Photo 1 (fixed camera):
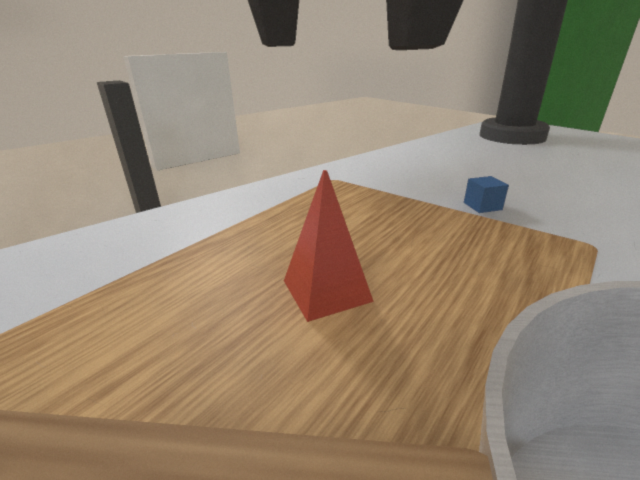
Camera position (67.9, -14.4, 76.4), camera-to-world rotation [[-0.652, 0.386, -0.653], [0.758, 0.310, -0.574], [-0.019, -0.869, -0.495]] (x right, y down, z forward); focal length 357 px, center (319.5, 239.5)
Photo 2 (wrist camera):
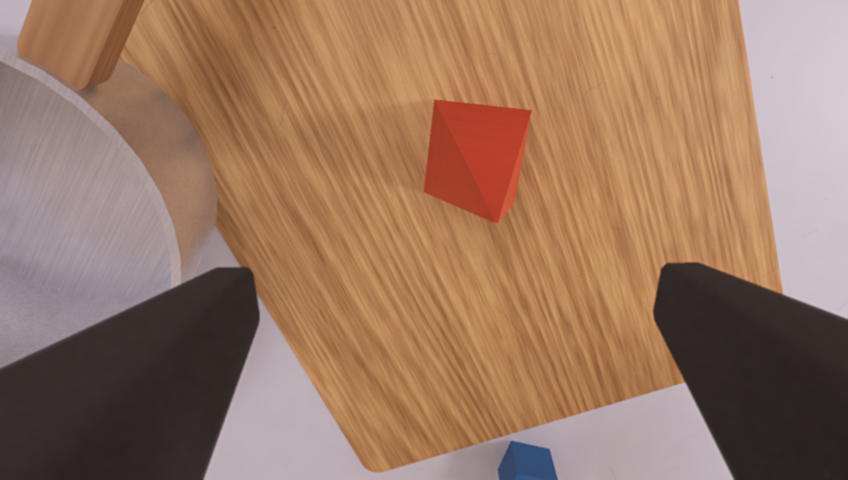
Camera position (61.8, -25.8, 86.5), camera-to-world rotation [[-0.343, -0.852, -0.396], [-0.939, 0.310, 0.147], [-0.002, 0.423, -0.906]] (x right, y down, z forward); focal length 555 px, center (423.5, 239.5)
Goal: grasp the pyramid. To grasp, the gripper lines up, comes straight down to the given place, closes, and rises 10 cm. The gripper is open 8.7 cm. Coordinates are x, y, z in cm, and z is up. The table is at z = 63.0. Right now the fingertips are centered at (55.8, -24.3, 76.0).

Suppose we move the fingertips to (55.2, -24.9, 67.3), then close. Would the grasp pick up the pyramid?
Yes

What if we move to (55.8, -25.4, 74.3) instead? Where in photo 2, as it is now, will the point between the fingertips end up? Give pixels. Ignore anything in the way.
(495, 242)

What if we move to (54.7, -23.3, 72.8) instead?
(428, 278)

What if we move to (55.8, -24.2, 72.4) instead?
(446, 226)

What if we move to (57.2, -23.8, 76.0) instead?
(413, 245)
